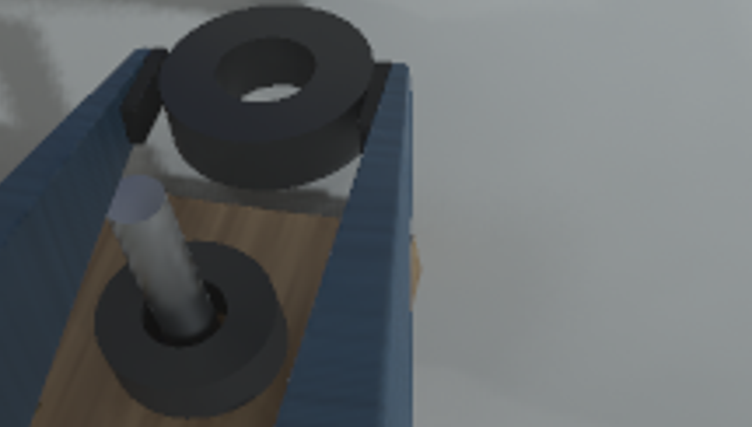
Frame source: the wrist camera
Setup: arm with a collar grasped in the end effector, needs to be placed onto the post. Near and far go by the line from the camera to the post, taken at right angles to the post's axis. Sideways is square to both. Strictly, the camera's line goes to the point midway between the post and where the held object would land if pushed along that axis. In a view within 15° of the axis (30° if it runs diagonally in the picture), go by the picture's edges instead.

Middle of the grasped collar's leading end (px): (275, 117)
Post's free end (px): (133, 198)
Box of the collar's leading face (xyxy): [172, 52, 380, 191]
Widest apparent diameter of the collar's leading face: 209 px
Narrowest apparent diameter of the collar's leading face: 137 px
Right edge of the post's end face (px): (164, 189)
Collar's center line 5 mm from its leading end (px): (270, 90)
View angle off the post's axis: 45°
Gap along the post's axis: 5.8 mm
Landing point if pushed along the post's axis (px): (284, 146)
